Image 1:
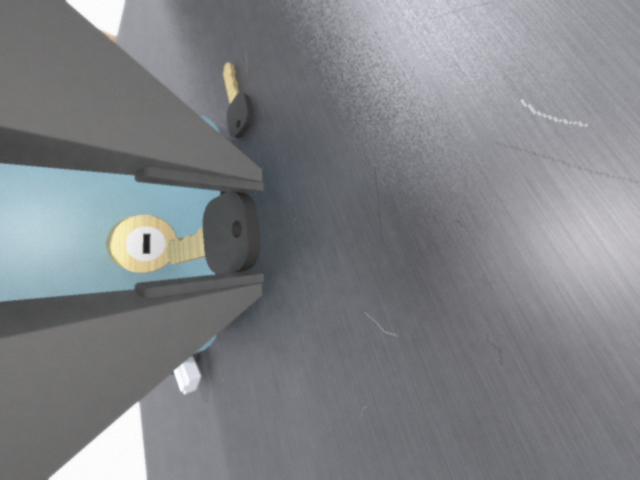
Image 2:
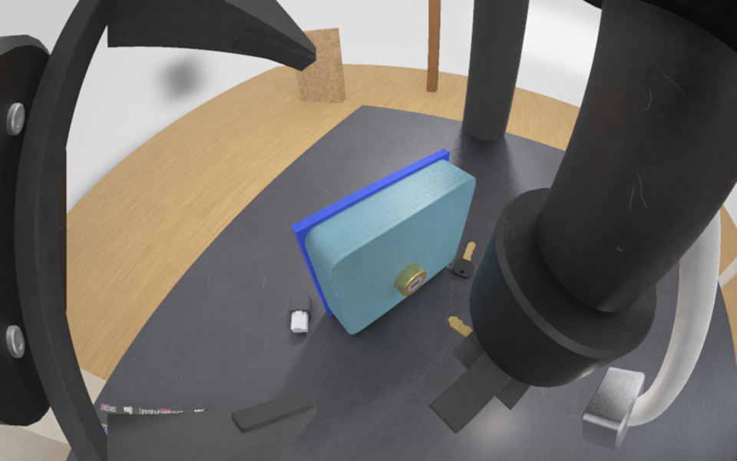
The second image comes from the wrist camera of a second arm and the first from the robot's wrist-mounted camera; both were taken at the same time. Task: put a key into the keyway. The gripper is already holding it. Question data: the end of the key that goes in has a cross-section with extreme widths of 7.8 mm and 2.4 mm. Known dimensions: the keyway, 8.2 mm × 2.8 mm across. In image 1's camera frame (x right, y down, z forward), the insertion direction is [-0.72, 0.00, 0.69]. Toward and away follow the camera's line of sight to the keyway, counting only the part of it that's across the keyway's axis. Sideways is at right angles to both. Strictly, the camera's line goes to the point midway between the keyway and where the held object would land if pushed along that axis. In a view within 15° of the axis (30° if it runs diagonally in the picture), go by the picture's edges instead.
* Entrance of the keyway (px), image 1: (146, 243)
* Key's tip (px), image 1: (170, 252)
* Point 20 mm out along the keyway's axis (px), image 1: (162, 245)
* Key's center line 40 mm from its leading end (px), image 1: (245, 228)
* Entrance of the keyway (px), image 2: (415, 284)
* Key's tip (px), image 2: (449, 318)
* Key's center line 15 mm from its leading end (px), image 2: (467, 331)
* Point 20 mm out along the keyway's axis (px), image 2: (435, 303)
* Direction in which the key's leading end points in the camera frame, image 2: [-0.74, -0.52, 0.42]
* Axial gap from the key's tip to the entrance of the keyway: 34 mm
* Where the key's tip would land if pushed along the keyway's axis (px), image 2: (413, 284)
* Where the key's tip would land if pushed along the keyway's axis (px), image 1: (141, 248)
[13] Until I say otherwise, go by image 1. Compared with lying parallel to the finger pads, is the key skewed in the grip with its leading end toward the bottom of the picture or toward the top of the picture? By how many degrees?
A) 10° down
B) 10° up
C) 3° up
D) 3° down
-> A
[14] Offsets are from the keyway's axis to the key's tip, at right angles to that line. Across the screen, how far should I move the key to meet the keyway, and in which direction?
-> 2 mm to the right
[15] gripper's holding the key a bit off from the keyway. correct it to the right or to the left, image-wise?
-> to the right
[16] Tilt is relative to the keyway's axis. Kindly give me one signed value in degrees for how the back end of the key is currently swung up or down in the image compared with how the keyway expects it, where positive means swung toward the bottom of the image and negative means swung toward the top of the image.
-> -10°
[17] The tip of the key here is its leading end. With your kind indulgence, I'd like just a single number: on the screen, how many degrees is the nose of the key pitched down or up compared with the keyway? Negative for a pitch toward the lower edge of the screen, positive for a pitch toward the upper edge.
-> -10°
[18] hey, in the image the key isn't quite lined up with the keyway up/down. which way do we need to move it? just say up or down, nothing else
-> up
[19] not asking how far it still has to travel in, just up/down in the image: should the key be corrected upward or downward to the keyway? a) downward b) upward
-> b
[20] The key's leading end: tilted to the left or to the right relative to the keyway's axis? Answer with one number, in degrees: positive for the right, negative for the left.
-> -5
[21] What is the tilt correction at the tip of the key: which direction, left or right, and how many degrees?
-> Right, 5°
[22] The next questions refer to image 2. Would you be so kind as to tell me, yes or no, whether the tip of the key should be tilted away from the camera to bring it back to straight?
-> Yes
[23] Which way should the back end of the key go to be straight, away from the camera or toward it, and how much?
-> Toward the camera, 9 degrees.
